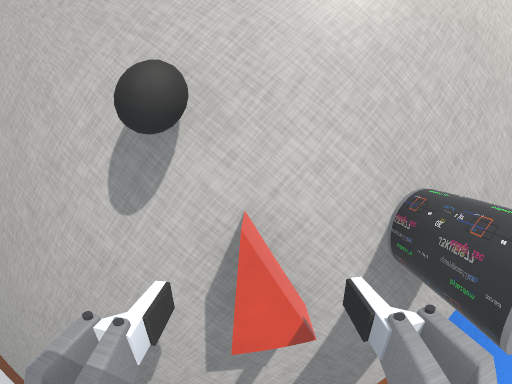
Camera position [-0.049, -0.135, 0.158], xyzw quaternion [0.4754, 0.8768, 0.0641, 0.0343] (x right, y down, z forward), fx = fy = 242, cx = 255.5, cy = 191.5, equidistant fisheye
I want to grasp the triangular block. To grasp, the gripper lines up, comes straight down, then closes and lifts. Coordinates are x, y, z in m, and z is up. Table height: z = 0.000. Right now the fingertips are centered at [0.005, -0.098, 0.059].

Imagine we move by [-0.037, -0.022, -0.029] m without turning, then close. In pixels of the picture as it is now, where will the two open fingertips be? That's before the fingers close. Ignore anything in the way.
[185, 200] and [337, 197]

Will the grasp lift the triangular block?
No

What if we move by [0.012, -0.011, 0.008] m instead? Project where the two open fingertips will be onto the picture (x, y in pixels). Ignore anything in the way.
[140, 307] and [317, 310]

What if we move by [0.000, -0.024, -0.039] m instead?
[160, 242] and [294, 242]

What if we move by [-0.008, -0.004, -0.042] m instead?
[192, 249] and [325, 246]
